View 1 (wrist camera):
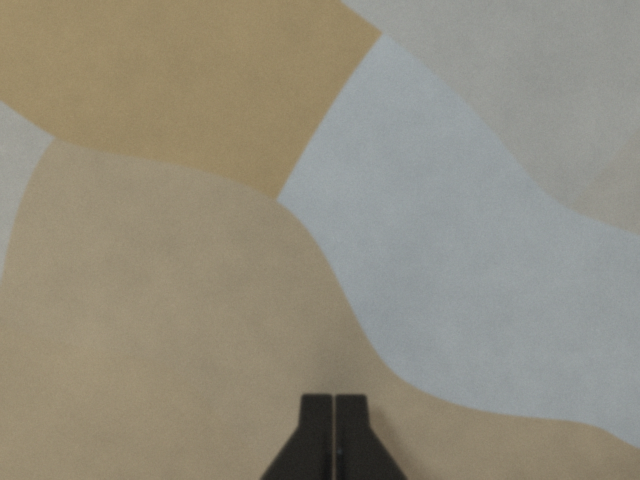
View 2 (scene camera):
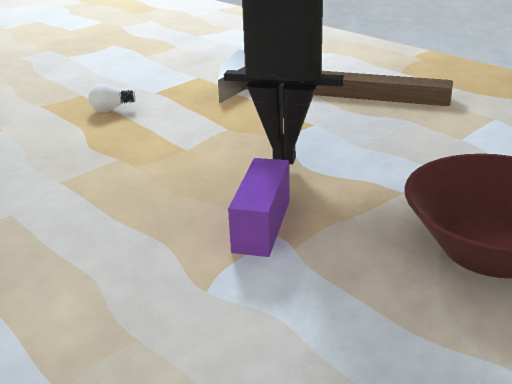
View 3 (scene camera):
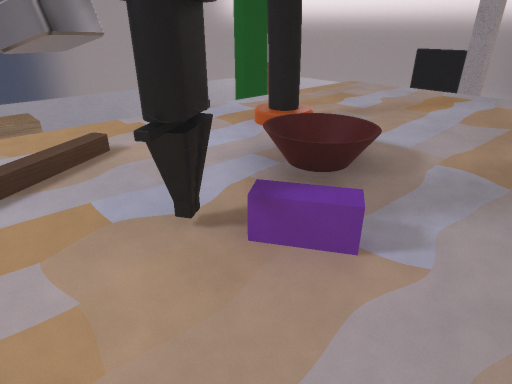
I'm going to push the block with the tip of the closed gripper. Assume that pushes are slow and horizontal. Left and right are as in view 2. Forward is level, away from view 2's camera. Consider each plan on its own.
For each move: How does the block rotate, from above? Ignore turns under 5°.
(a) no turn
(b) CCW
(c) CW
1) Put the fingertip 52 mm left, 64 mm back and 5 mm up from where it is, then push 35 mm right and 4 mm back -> c
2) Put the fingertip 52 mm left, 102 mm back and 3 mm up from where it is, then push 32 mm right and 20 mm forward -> b
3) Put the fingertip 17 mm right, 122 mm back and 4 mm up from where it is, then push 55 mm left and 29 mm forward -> c
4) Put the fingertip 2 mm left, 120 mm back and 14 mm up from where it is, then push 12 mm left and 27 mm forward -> c
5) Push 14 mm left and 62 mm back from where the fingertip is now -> a
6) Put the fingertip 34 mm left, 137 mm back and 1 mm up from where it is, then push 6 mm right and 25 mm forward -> a
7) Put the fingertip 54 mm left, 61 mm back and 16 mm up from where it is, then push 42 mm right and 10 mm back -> c
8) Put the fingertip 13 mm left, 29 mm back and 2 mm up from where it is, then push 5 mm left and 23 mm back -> a
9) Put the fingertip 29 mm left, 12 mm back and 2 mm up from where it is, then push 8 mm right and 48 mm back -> a
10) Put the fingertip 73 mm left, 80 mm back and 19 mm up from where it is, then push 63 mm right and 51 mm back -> b
